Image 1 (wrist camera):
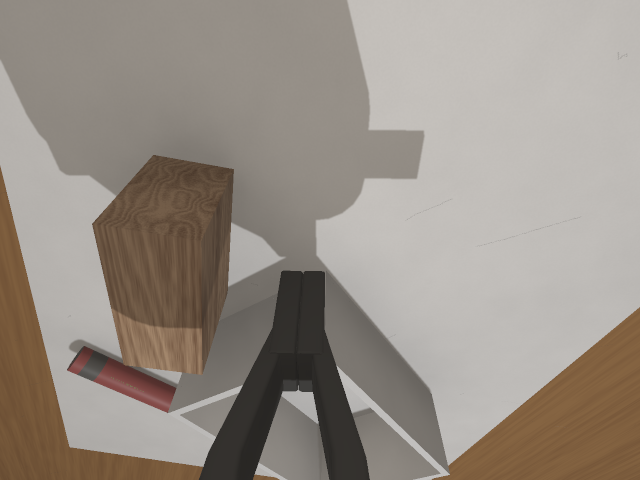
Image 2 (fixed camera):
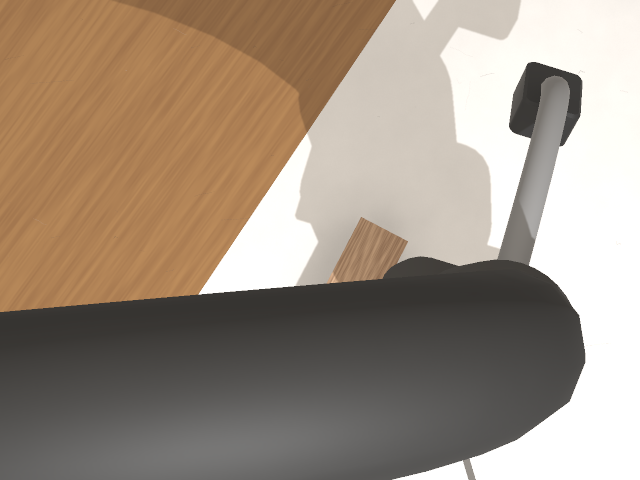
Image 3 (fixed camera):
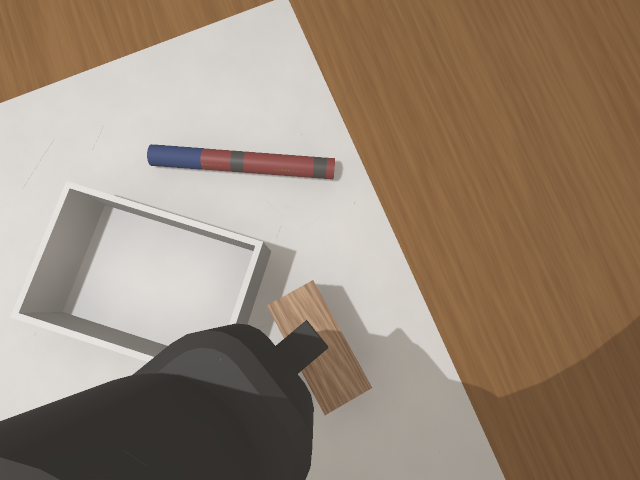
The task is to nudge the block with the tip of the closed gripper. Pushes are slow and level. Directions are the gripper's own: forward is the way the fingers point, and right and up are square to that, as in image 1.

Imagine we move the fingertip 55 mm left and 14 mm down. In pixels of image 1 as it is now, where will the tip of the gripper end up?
(185, 309)

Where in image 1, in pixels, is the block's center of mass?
(178, 267)

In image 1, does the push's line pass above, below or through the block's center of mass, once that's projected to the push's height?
Below it

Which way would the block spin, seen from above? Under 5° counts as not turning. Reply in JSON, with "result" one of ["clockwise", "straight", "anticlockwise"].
{"result": "clockwise"}
